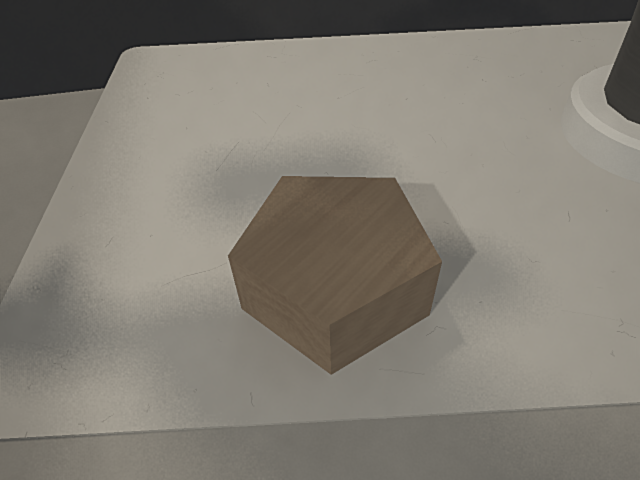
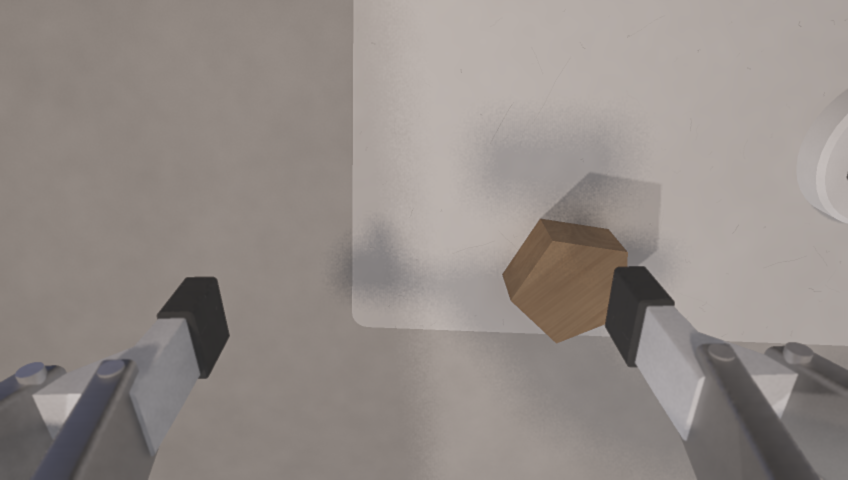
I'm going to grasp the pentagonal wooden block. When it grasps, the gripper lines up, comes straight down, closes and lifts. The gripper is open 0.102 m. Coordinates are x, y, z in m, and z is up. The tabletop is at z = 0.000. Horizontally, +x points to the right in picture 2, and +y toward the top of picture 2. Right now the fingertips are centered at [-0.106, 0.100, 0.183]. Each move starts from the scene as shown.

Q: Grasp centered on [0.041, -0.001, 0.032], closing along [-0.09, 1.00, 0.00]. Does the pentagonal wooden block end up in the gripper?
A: No.

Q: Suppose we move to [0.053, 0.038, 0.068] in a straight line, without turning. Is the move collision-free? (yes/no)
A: yes

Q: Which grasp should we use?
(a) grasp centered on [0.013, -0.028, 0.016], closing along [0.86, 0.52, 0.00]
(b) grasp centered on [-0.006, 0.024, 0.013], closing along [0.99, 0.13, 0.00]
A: (b)

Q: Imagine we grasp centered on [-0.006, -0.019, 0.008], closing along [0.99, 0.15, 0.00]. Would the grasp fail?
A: No.

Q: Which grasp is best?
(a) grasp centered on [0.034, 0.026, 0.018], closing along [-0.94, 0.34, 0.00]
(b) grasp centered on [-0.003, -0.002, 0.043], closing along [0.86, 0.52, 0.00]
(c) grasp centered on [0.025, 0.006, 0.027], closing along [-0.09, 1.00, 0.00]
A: (c)

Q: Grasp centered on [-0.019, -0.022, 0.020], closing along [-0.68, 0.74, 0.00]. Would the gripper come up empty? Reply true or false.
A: false

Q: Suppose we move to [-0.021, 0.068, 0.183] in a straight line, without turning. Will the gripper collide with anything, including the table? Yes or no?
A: No

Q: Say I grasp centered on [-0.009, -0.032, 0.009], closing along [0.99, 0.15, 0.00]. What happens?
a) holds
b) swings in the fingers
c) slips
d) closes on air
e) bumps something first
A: c

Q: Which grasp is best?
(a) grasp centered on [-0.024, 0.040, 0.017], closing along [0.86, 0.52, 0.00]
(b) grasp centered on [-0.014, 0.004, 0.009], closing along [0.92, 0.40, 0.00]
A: (b)
